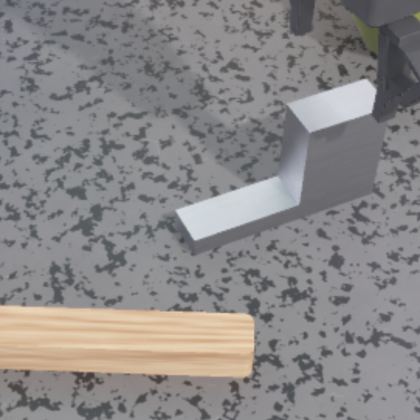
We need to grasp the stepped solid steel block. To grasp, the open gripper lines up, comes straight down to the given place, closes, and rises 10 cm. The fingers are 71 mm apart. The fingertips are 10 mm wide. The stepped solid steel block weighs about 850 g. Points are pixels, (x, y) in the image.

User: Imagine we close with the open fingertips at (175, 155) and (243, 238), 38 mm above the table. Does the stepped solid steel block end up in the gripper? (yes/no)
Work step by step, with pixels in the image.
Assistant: Way in: clear.
Between the pads: nothing. They close 26 mm short of it.
Answer: no
